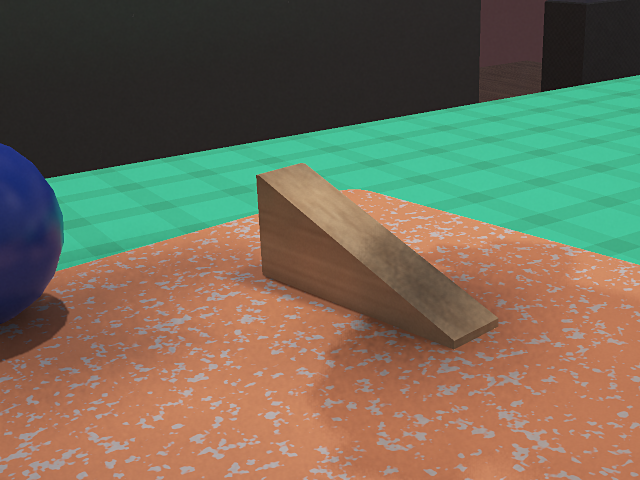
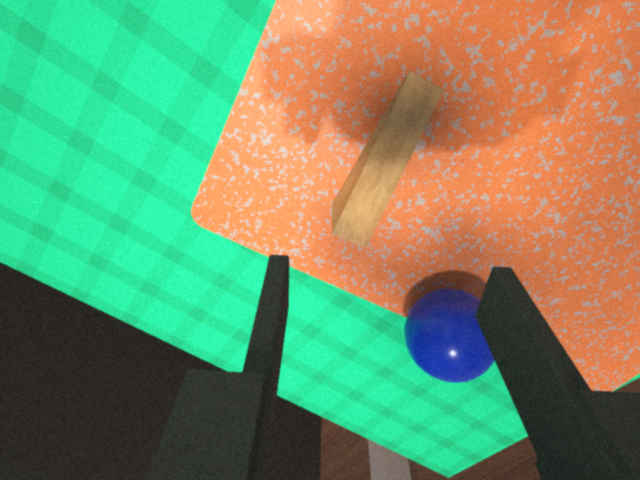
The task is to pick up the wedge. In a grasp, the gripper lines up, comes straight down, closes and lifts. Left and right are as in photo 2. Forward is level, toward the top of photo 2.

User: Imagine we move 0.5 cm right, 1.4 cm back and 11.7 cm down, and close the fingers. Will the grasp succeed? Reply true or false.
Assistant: true

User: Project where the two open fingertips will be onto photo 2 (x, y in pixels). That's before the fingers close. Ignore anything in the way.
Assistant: [316, 180] and [424, 186]

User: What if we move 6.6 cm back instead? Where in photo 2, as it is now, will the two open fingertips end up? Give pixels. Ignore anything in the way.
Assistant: [295, 396] and [448, 404]

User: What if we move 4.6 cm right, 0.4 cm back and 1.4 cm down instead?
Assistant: [412, 266] and [587, 276]

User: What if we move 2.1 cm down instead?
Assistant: [294, 247] and [464, 256]

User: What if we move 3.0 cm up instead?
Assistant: [280, 344] and [515, 356]

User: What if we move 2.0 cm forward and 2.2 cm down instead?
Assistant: [292, 200] and [474, 210]

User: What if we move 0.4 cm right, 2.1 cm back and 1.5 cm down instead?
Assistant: [303, 297] and [467, 305]
